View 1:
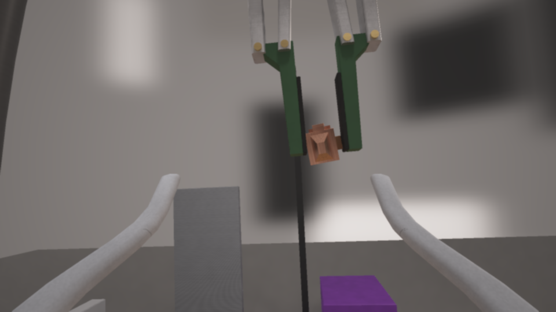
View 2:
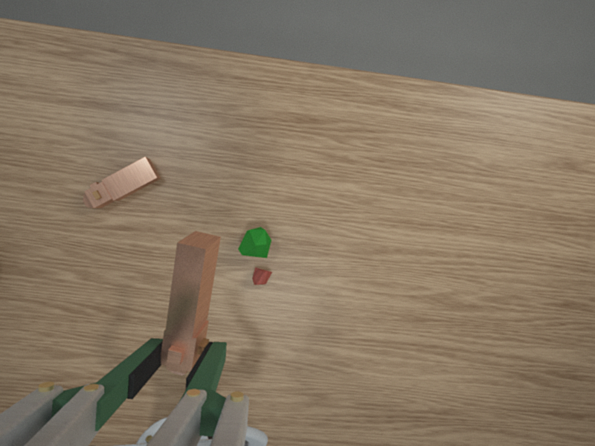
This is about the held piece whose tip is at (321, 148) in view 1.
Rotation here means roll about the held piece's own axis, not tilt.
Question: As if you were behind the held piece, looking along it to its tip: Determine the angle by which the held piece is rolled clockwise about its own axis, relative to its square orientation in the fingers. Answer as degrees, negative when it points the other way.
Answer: 7.0
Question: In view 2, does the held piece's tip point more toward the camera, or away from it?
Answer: Away
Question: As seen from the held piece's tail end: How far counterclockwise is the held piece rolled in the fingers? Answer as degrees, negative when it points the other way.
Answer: -7.0
